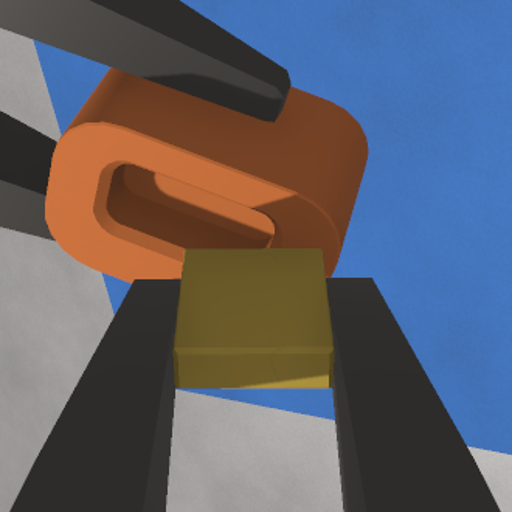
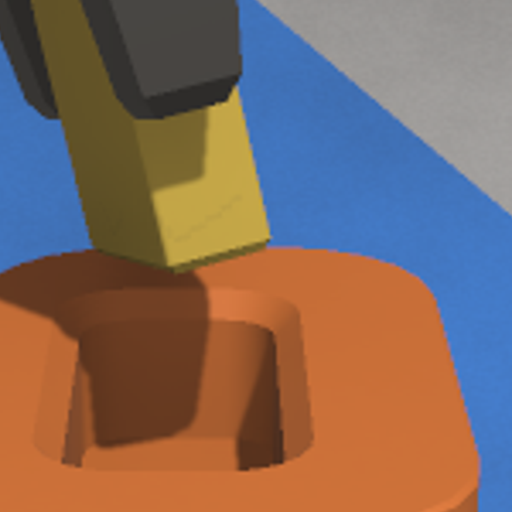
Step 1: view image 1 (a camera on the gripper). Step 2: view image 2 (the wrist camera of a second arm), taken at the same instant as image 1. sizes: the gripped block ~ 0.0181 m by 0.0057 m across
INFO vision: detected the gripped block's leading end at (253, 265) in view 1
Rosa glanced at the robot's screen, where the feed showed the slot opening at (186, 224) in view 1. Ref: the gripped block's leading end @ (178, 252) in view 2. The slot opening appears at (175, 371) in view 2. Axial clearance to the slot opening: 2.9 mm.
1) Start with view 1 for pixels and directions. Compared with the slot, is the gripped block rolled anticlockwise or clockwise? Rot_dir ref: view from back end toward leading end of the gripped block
Anticlockwise
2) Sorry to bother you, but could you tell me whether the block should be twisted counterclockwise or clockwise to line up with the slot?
Clockwise
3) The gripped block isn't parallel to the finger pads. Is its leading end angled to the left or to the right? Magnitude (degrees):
0.0°
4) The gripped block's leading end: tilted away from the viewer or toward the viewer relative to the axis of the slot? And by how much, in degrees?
14.1° away
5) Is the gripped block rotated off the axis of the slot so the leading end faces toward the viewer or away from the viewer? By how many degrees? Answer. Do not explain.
14.1° away
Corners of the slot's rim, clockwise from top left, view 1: (112, 163), (277, 225), (255, 282), (99, 223)
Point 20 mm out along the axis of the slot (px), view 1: (138, 322)
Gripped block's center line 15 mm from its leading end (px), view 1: (253, 327)
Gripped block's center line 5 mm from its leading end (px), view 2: (156, 162)
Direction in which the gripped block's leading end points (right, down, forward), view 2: [0.23, 0.93, 0.29]
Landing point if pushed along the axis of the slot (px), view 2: (178, 303)
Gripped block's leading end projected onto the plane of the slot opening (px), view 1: (258, 252)
